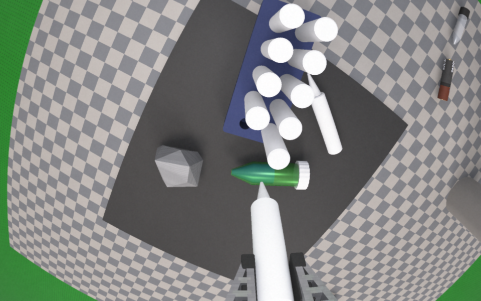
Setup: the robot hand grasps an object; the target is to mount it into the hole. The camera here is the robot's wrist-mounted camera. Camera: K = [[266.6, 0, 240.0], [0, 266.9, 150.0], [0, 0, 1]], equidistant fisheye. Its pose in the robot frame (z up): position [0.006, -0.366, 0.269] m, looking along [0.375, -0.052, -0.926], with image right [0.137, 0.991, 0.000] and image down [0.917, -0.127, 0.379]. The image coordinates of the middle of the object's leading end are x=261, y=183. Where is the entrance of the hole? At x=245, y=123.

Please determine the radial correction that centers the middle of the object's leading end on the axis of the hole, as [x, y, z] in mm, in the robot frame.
[-16.8, -7.4, 0.0]
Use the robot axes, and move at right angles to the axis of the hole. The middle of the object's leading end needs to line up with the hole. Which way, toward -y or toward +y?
-y
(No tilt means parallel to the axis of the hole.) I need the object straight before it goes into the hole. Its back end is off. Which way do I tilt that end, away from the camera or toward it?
Toward the camera.
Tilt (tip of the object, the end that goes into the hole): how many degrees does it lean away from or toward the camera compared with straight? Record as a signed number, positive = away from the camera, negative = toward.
-8°
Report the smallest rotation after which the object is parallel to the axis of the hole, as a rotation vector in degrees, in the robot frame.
[-1, -8, 0]
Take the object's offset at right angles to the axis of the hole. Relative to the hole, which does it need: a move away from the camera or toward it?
toward
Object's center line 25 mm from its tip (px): x=264, y=208
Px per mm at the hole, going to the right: 1.1
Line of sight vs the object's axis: 37°
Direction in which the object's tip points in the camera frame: [-0.01, -0.50, 0.87]
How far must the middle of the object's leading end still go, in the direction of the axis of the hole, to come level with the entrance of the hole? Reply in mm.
Can't tell exactly from this far: about 81 to 107 mm. A closer look would settle it.
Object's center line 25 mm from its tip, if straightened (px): x=264, y=203
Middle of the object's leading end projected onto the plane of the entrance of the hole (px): x=255, y=139
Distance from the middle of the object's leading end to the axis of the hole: 18 mm
